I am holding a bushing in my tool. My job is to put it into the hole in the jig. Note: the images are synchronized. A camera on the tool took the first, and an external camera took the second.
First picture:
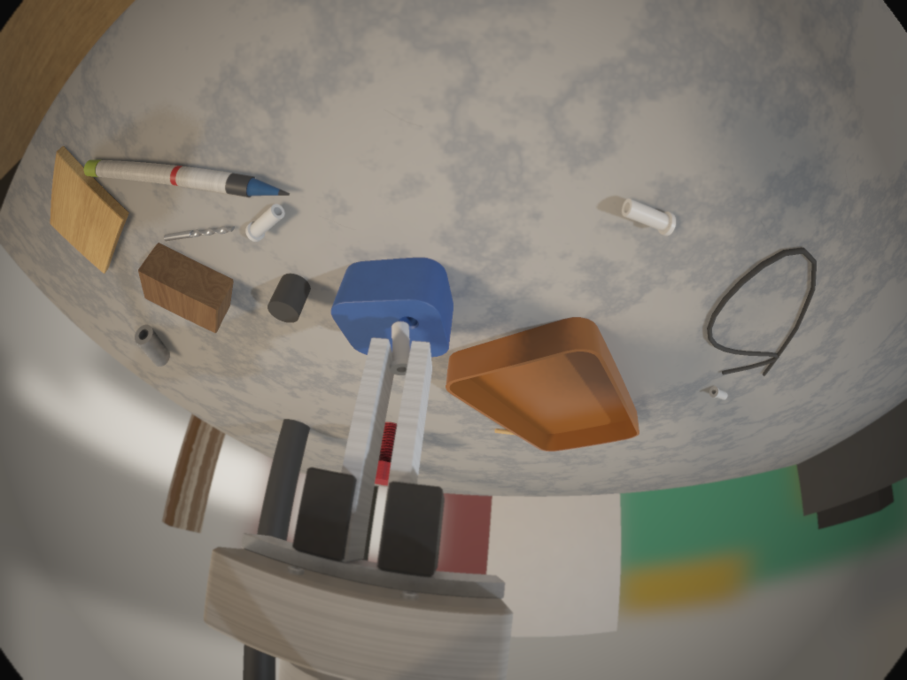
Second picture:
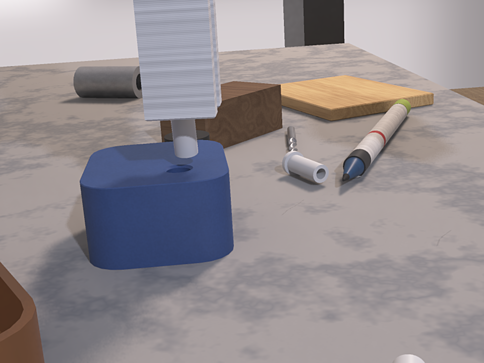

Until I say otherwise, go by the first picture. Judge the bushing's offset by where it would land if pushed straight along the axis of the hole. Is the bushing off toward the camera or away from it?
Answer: toward

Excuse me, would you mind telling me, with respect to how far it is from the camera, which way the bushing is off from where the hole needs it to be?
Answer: Too near the camera

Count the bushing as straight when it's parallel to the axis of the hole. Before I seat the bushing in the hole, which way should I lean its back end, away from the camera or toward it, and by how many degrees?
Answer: Away from the camera, by 3 degrees.

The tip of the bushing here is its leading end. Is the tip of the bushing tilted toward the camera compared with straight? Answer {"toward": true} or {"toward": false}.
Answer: {"toward": false}

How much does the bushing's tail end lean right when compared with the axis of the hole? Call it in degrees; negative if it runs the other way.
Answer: 12

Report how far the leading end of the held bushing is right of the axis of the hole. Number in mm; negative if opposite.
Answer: -3.4

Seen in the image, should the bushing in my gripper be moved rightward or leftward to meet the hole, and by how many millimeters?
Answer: Rightward, 3.4 mm
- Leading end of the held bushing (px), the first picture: (400, 326)
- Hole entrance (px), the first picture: (408, 322)
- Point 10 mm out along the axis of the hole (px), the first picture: (405, 341)
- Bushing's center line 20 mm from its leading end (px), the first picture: (401, 365)
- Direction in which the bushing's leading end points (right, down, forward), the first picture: [-0.12, -0.83, 0.55]
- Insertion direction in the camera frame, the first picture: [0.09, -0.83, 0.55]
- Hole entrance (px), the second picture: (178, 168)
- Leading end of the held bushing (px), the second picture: (186, 152)
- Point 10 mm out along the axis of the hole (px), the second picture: (175, 138)
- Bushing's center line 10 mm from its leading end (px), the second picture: (183, 124)
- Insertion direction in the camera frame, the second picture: [0.06, 0.95, 0.29]
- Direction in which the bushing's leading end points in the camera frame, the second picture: [0.07, 0.87, 0.48]
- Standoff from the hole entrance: 4.4 mm
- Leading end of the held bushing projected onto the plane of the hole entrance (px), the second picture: (187, 165)
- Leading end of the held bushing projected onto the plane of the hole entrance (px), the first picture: (402, 318)
